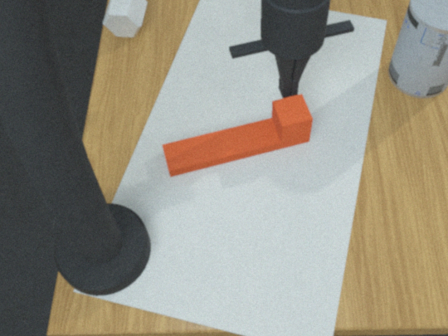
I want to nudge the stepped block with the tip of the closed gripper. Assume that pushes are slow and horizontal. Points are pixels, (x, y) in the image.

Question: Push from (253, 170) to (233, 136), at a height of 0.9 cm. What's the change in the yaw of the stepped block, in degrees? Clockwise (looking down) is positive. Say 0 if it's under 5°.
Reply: 28
